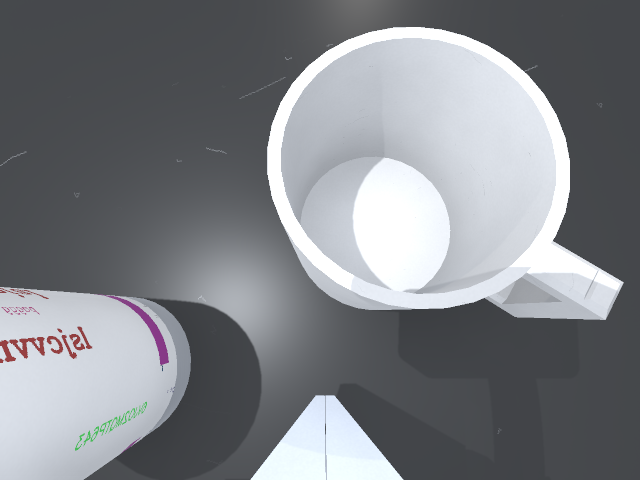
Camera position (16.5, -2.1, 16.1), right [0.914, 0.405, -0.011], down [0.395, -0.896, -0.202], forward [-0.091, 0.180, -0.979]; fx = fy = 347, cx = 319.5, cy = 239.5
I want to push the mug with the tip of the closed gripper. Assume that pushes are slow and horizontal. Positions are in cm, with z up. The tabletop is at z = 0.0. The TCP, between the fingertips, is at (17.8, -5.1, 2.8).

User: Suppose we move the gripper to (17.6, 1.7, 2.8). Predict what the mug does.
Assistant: It slides along with almost no turn.
